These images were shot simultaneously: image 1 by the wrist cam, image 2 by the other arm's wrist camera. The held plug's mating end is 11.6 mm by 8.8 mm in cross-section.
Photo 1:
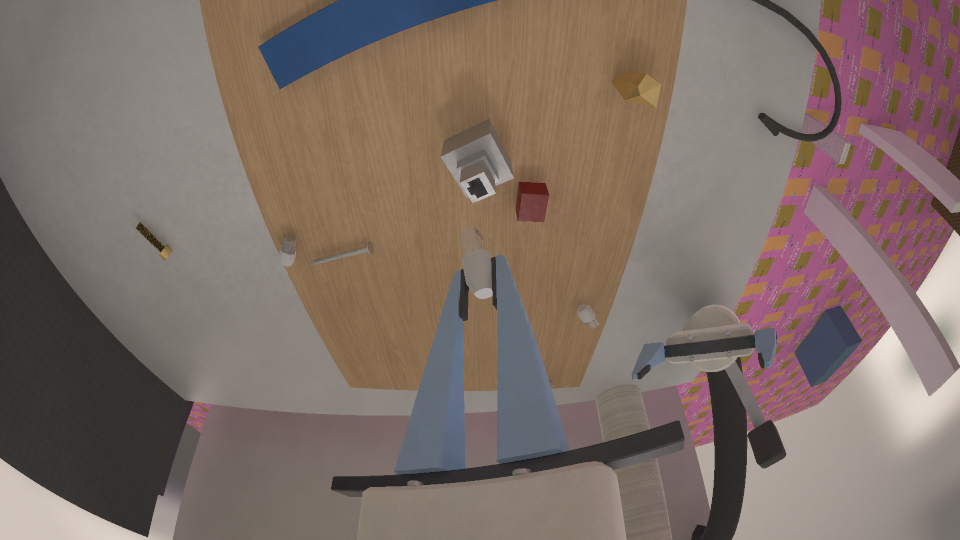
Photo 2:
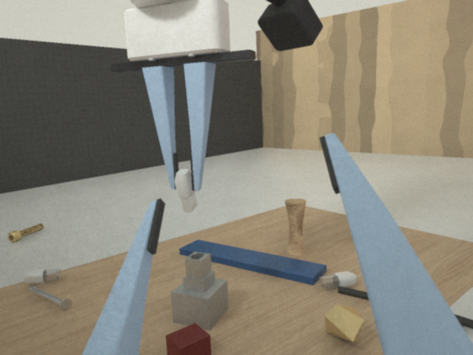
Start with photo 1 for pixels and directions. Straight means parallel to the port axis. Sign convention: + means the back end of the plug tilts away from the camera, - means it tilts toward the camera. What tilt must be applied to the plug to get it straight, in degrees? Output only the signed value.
-15.4
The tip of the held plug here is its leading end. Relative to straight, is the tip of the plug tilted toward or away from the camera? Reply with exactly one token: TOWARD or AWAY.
TOWARD
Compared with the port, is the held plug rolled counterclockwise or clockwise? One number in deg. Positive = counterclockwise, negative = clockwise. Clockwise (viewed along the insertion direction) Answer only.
0.0
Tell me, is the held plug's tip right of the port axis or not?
no
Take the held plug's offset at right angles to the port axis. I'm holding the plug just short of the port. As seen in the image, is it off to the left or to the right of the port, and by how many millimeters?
To the left, 3 mm
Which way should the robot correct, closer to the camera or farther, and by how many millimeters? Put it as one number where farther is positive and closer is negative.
-2 mm
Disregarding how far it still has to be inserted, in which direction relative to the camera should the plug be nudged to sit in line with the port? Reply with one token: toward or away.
toward
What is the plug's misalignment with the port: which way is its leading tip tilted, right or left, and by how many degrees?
Left, 9.9 degrees
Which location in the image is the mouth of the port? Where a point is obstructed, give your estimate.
(478, 188)
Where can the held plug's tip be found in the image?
(472, 232)
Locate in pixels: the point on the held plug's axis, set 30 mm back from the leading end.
(483, 285)
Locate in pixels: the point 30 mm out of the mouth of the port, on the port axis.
(478, 217)
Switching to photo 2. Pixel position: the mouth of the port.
(197, 256)
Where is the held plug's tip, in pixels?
(190, 208)
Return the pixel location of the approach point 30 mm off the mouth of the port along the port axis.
(195, 221)
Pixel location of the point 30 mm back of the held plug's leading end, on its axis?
(183, 176)
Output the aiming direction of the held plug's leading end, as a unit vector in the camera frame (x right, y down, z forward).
[0.14, 0.87, 0.47]
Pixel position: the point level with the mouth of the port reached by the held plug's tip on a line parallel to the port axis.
(193, 255)
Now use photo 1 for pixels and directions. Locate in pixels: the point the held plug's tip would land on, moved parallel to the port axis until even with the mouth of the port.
(472, 190)
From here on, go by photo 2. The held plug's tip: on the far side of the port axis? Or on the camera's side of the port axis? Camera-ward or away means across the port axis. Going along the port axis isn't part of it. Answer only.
far side
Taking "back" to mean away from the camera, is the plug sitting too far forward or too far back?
too far back
